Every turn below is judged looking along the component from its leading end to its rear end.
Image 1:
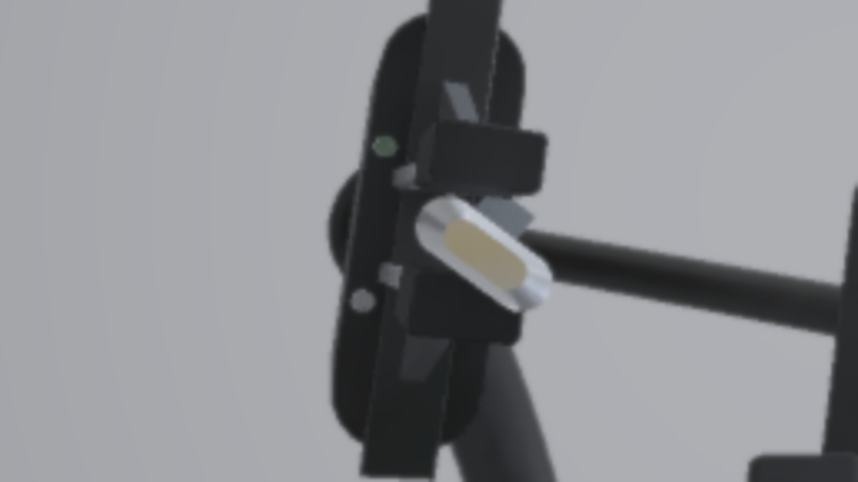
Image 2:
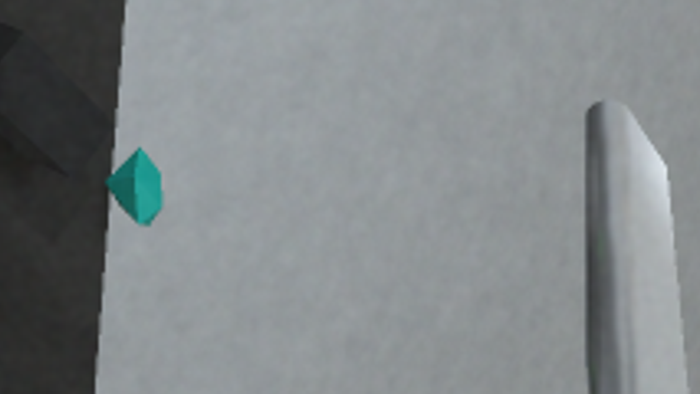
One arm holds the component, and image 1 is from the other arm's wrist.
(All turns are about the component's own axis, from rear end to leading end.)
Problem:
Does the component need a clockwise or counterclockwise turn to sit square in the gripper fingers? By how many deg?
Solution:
30.4° counterclockwise
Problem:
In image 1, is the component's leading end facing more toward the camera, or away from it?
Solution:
toward
